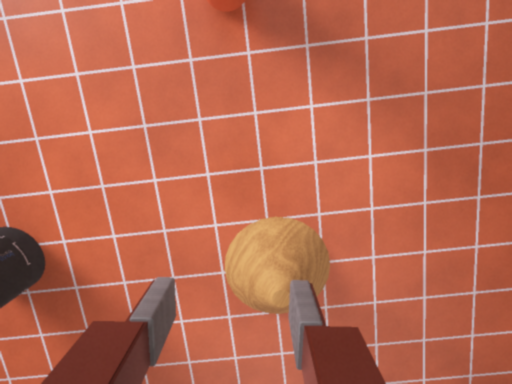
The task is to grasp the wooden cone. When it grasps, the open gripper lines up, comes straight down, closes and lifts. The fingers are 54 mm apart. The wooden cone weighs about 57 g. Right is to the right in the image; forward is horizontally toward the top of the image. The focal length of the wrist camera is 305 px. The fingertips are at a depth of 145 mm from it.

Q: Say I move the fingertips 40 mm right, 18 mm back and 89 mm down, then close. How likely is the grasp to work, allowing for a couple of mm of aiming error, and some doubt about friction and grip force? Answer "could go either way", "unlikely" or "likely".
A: unlikely
